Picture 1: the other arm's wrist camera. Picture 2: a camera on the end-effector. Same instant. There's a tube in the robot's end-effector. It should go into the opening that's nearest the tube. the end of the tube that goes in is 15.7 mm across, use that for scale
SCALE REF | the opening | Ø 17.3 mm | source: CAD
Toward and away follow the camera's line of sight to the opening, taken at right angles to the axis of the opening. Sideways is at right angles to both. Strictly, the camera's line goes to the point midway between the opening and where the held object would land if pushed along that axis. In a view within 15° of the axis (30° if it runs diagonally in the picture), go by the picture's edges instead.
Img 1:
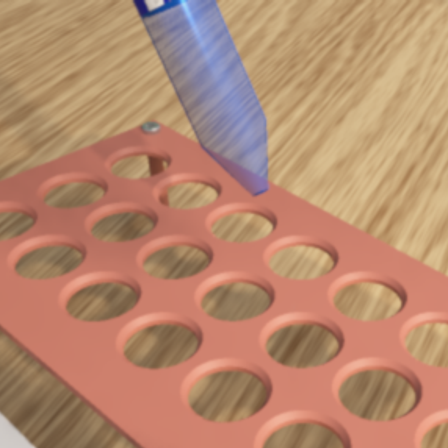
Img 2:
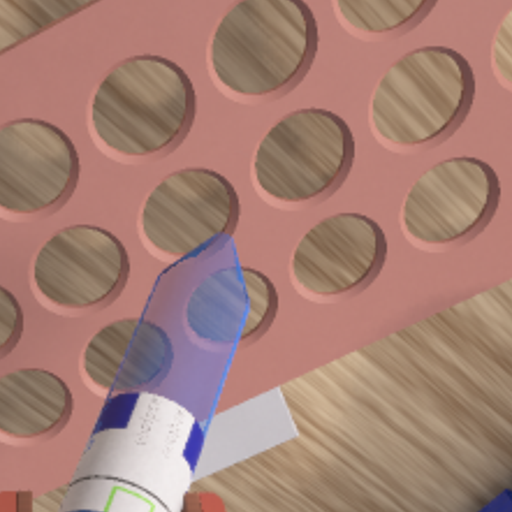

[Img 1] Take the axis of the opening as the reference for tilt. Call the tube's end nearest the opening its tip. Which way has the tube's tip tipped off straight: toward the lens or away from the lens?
Toward the lens, by 22.8°.

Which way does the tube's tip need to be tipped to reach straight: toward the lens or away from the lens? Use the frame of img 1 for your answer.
Away from the lens, by 22.8°.

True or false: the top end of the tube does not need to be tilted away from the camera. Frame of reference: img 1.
True

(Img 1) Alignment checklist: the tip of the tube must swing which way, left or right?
left

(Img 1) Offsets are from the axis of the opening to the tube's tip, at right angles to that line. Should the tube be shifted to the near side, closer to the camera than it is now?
Yes

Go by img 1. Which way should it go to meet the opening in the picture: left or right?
Left

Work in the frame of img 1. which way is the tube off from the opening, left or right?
right

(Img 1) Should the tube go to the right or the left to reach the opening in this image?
The left
